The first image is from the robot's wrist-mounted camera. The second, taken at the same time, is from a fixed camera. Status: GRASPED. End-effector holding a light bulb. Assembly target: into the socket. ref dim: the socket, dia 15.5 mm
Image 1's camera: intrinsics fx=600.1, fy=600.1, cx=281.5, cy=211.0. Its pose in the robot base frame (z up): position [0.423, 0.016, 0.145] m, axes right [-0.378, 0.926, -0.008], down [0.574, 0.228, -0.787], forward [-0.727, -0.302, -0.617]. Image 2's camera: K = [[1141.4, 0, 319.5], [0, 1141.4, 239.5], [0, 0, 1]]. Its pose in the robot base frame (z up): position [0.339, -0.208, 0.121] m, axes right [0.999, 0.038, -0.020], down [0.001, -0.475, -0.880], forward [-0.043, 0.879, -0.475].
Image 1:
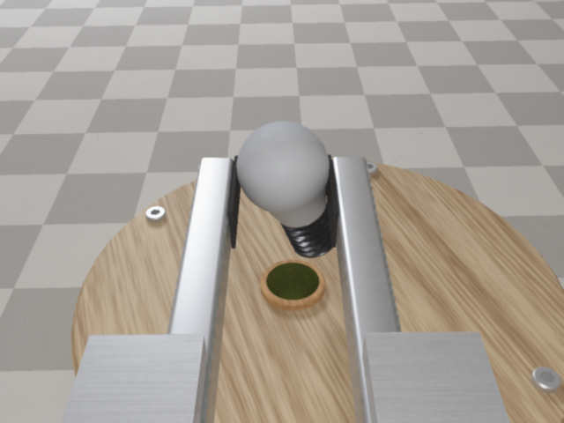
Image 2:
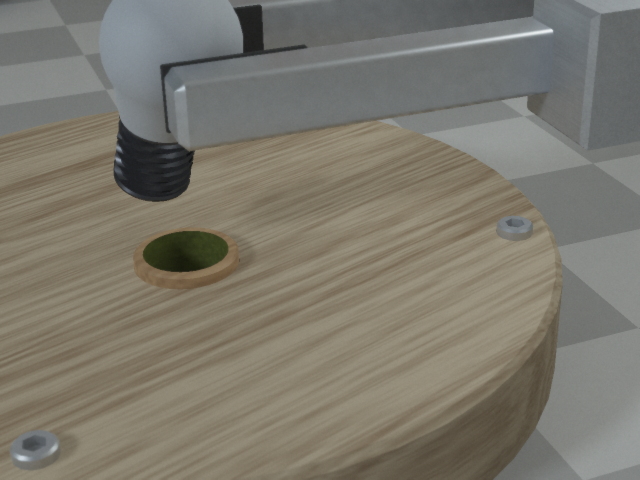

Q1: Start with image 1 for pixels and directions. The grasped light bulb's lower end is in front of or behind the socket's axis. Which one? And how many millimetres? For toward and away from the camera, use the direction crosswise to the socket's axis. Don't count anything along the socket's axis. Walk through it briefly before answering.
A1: Image 1: lower end at [315, 239], socket at [292, 280]
Image 2: lower end at [151, 177], socket at [185, 250]
Let g be the gap along the axis, d the offset away from image 1's camera, and s the offset to the right in image 1
s ≈ 6.4 mm
In image 1 it looks 11.5 mm out along the axis: 0.71 g + 0.7 d - 0.02 s = 11.5
In image 2 it looks -5.0 mm across the axis (right is positive): -0.99 d - 0.16 s = -5.0
Solving: g = 12.4 mm, d = 4.0 mm
Final answer: Behind, 4.0 mm

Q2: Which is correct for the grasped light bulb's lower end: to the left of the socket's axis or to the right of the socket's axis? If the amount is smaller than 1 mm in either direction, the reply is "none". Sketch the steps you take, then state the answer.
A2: Lower end at [315, 239], socket at [292, 280]
Gap along the axis ≈ 12.4 mm
Pushed straight in, it lands at [314, 271]
Its miss has a component of 21.8 px to the right
Scale that way ≈ 3.42 px/mm
Offset = 21.8 / 3.42 = 6.4 mm
Final answer: Right

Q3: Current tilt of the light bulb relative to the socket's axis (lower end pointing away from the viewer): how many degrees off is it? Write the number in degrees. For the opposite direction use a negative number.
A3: 9
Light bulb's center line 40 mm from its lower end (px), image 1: [267, 134]
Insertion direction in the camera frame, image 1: [0.01, 0.79, 0.62]
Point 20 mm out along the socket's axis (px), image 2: [176, 149]
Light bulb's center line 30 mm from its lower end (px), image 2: [172, 38]
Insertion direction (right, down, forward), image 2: [0.02, 0.88, 0.47]
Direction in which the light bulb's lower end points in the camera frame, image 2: [-0.21, 0.71, 0.67]
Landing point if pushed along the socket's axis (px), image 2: [157, 238]
